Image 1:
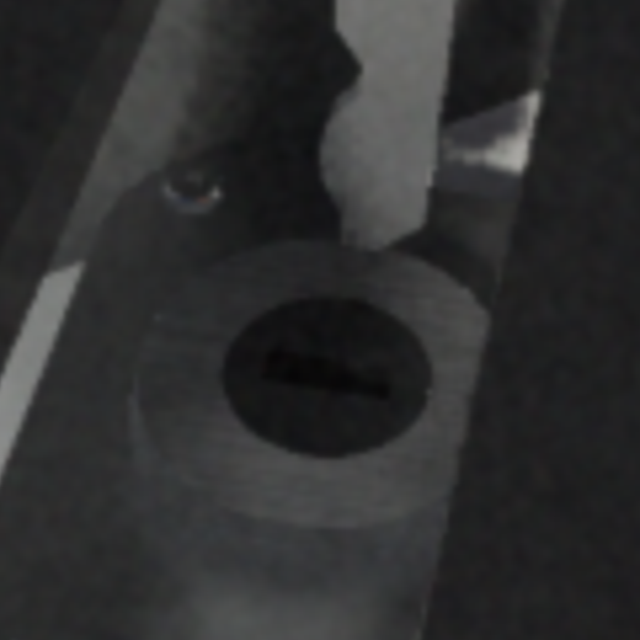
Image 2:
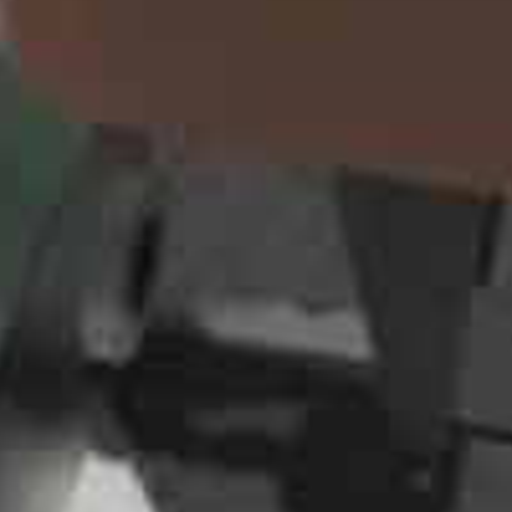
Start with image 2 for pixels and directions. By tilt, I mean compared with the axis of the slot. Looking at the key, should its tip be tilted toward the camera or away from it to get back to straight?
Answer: away
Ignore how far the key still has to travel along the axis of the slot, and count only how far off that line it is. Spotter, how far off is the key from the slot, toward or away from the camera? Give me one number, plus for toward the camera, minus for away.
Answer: -5.1 mm
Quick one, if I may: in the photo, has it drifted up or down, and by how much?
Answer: Down, 3.6 mm
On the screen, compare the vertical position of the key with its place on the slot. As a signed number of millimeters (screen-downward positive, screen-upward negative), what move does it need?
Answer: -3.6 mm
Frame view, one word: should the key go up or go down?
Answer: up
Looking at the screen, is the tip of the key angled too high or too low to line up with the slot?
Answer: Too low
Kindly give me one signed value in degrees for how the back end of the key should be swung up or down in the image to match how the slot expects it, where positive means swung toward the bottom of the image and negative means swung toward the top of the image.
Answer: +2°
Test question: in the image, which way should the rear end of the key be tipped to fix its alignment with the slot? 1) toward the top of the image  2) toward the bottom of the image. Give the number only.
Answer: 2
